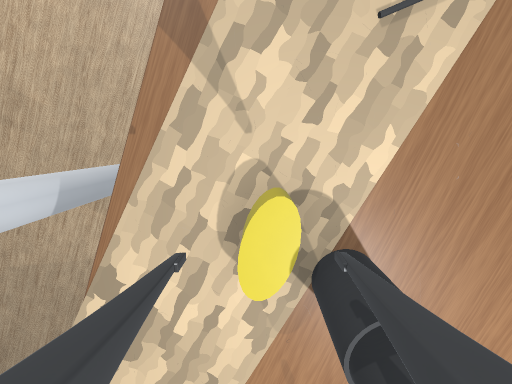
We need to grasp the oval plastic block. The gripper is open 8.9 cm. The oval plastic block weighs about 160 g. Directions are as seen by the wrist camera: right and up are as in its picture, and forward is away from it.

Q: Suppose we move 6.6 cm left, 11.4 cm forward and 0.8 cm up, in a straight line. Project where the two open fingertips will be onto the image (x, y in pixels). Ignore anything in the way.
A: (156, 220) and (238, 219)

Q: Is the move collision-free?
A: No.

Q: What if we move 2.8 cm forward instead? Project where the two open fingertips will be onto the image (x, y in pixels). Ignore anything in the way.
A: (197, 245) and (321, 244)

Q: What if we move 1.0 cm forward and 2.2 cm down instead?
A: (190, 285) and (329, 285)

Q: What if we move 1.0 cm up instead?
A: (185, 239) and (333, 238)

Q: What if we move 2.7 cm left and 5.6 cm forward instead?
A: (173, 238) and (279, 237)

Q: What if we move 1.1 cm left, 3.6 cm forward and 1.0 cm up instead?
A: (186, 229) and (303, 228)

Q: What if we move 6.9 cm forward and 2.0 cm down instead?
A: (209, 257) and (308, 257)

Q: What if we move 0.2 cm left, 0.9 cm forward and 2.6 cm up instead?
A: (187, 211) and (326, 210)

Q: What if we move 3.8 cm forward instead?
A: (200, 242) and (317, 241)
